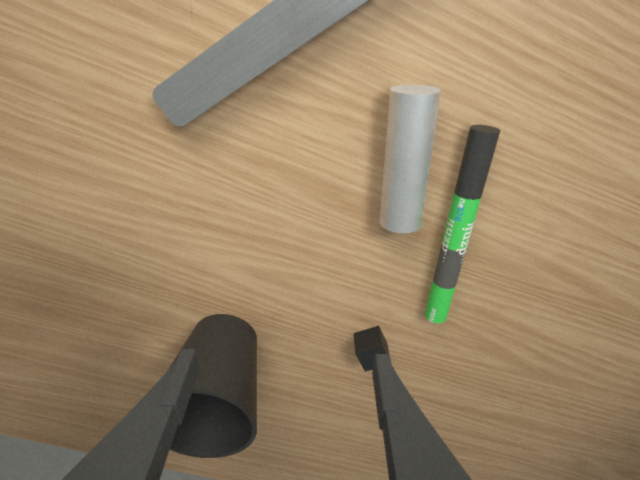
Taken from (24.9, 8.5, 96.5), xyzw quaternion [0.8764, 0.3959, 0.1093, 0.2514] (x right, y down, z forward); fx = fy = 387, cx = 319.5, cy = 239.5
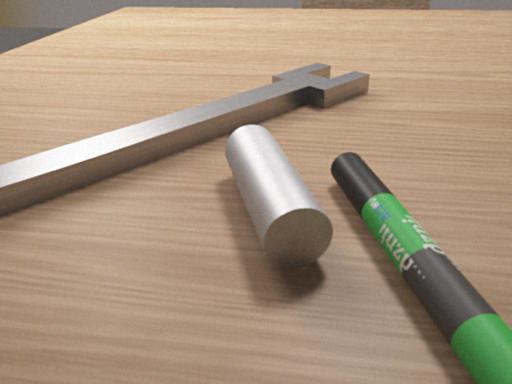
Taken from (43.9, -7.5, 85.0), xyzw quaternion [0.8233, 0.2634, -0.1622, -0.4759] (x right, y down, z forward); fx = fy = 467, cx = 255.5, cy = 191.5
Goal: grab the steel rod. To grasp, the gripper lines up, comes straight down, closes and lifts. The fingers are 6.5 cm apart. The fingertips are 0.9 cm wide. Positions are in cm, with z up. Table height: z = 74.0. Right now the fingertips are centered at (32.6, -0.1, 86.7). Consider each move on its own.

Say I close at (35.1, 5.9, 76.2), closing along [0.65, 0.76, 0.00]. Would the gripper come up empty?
Yes

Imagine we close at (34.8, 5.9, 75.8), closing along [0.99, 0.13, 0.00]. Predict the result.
It slips out of the fingers as they lift.
